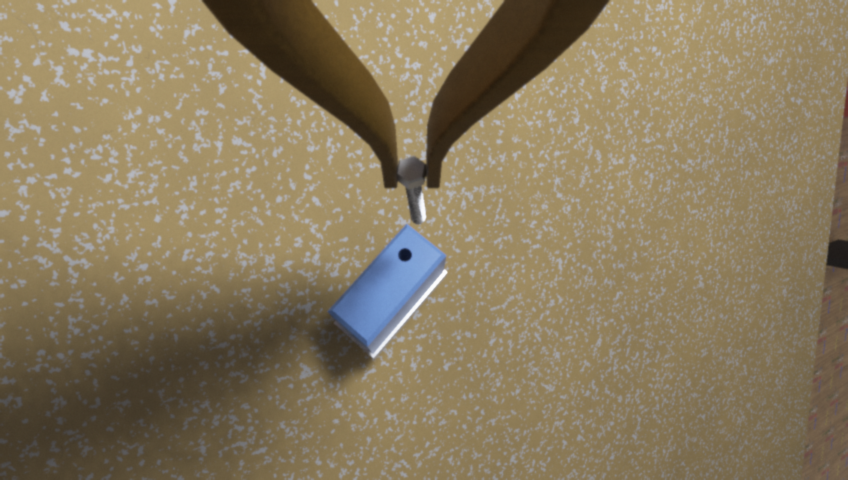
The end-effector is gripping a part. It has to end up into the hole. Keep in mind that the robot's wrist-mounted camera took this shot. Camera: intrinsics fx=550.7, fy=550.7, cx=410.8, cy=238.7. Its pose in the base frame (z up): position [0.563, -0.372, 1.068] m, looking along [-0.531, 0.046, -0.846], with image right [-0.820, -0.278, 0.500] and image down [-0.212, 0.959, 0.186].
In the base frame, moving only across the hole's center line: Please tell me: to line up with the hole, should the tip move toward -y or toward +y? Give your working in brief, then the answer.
Move to the right ≈ -5.2 mm, along [-0.81, -0.32, 0.49]
Move further from the camera ≈ -4.2 mm, along [0.07, -0.89, -0.45]
y: -5.2 × -0.32 + -4.2 × -0.89 = 5.4 mm
Answer: +y
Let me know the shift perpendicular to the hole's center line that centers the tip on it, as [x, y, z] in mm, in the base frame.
[3.9, 5.4, -0.7]
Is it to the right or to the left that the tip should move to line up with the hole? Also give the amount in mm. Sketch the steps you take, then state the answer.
Tip at (418, 217), hole at (404, 254)
Gap along the axis ≈ 29.5 mm
Pushed straight in, it lands at (418, 244)
Its miss has a component of 13.6 px to the right
Scale that way ≈ 2.6 px/mm
Offset = 13.6 / 2.6 = 5.2 mm
Answer: 5.2 mm left
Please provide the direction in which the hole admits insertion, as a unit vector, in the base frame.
[-0.58, 0.33, -0.74]
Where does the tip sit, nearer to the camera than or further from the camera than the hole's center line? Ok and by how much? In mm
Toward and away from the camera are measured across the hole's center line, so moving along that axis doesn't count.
4.2 mm further
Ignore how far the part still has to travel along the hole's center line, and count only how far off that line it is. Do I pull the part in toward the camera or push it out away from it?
Pull it in toward the camera, 4.2 mm.
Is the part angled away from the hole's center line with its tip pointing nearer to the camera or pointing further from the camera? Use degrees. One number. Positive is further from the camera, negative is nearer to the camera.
-2
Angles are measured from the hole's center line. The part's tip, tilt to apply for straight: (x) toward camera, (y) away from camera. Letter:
y
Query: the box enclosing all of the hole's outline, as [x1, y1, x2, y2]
[397, 248, 412, 261]
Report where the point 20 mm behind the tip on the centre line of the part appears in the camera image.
(414, 192)
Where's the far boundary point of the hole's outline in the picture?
(404, 248)
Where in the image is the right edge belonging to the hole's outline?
(412, 254)
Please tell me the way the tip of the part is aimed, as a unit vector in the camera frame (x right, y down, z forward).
[0.07, 0.34, 0.94]
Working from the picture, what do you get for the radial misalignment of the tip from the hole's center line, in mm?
6.7
